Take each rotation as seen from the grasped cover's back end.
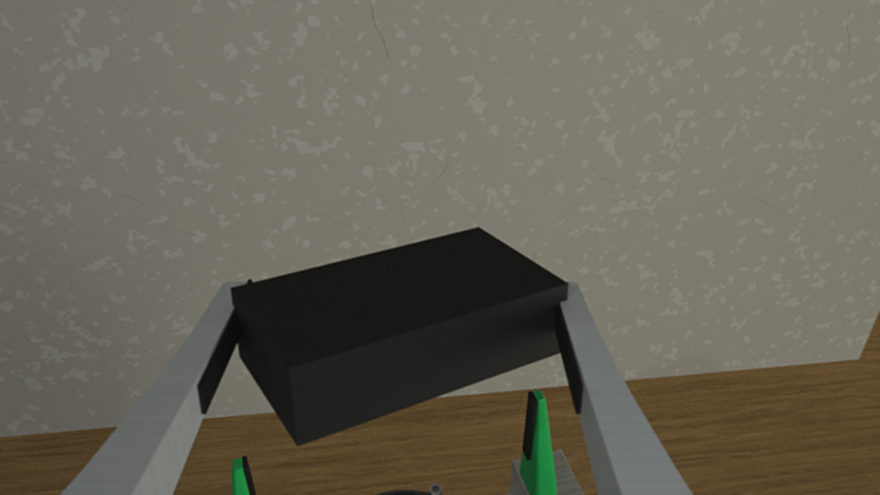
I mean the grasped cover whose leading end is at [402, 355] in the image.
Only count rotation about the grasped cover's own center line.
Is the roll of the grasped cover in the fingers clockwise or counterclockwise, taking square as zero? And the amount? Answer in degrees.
Counterclockwise, 31°
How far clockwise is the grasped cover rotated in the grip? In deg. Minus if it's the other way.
-31
